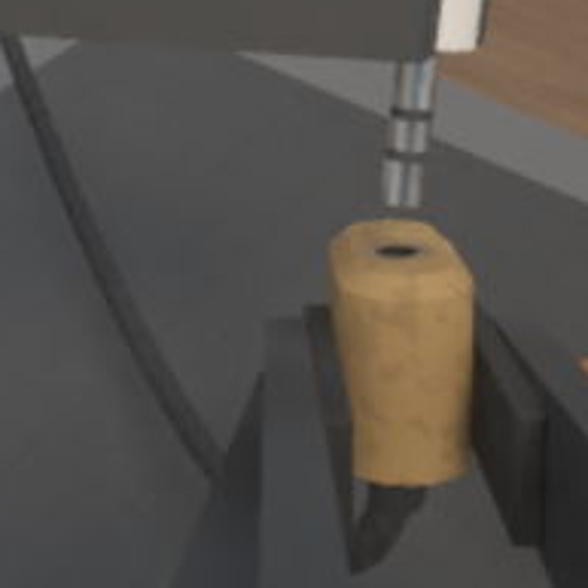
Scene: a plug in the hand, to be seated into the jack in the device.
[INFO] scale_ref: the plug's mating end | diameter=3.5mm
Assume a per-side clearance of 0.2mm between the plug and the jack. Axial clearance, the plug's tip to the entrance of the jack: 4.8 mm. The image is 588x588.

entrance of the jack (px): (397, 252)
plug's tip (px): (400, 207)
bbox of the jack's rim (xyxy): [375, 246, 419, 257]
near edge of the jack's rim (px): (397, 257)
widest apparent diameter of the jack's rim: 44 px
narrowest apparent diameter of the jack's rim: 11 px
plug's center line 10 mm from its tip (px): (414, 90)
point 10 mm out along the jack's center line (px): (397, 138)
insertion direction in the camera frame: [0.02, 0.98, 0.19]
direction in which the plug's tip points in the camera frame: [-0.09, 0.97, 0.24]

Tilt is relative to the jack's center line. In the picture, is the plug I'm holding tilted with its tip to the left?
Yes

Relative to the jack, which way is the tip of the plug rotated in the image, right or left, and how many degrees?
Left, 6.6 degrees

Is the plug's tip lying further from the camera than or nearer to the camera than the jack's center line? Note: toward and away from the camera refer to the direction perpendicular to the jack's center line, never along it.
nearer

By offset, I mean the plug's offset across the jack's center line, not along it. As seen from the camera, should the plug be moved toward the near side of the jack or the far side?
far

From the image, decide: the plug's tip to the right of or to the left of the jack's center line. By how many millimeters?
0.3 mm right
